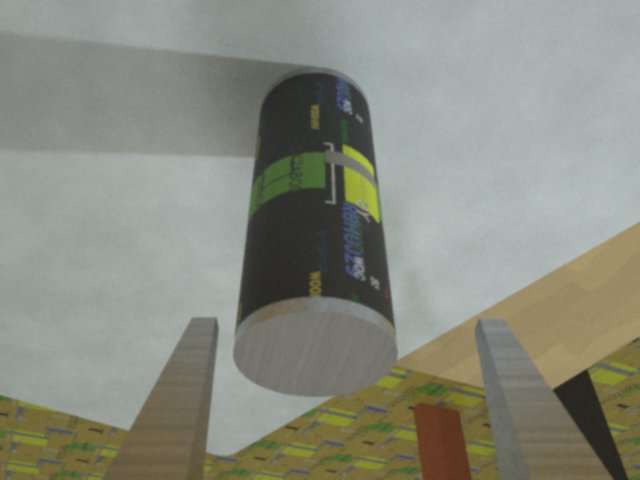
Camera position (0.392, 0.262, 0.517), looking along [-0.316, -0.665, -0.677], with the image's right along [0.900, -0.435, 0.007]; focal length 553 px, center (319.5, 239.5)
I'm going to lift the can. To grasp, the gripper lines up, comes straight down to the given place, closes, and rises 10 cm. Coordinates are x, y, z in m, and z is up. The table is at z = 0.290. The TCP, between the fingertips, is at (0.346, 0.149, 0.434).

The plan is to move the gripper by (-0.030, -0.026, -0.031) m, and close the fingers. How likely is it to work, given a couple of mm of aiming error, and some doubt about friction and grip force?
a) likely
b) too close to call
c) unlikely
b
